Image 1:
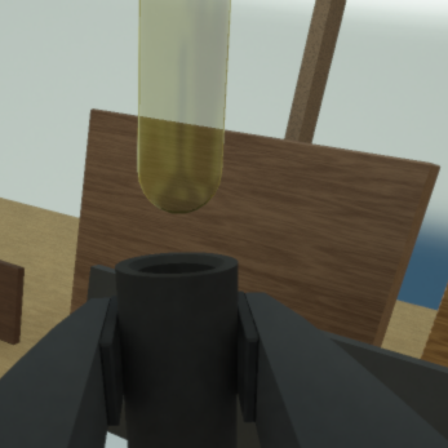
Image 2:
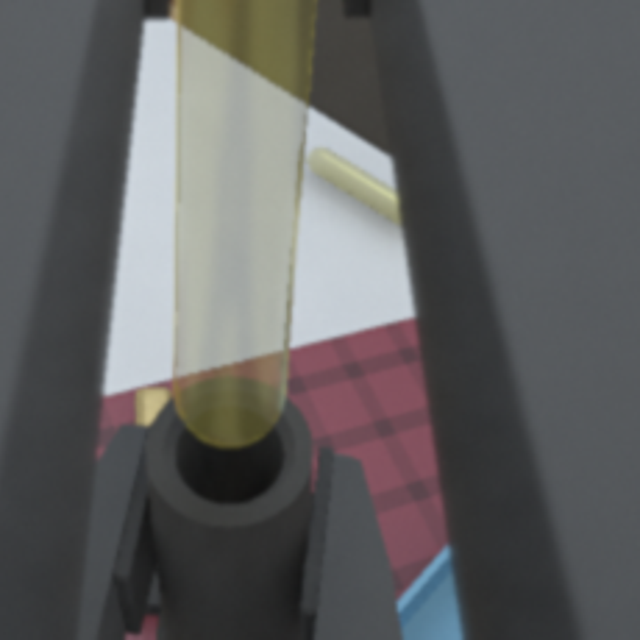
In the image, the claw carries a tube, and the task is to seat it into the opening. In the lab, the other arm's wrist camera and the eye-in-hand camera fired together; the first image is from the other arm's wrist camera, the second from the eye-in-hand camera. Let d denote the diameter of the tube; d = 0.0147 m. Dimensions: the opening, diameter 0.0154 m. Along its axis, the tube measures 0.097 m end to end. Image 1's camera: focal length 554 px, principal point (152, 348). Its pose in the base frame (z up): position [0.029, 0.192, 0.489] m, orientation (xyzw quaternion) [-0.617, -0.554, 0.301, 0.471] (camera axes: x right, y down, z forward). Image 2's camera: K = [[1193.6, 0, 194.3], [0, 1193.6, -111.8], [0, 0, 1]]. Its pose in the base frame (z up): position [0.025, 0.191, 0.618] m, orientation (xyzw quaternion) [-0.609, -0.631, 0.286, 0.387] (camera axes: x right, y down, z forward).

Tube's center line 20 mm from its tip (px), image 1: (182, 90)
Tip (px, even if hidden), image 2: (227, 421)
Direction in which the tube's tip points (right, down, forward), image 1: [-0.02, 0.94, 0.33]
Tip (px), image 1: (178, 213)
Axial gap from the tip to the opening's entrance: 9.7 mm
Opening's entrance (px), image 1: (176, 263)
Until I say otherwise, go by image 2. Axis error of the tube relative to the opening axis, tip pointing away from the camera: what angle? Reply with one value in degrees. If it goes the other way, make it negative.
0
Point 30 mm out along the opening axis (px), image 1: (170, 90)
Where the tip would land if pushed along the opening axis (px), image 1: (180, 266)
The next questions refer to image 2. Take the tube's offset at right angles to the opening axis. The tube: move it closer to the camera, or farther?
Farther
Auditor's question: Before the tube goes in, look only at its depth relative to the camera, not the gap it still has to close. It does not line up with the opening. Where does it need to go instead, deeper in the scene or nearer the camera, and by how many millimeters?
Deeper in the scene, 3.3 mm
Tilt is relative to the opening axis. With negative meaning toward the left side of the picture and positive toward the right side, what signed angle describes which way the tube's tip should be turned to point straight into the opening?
+4°
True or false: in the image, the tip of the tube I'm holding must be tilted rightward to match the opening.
True
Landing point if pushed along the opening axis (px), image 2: (230, 468)
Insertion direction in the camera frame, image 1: [0.05, 0.94, 0.34]
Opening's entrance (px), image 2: (229, 446)
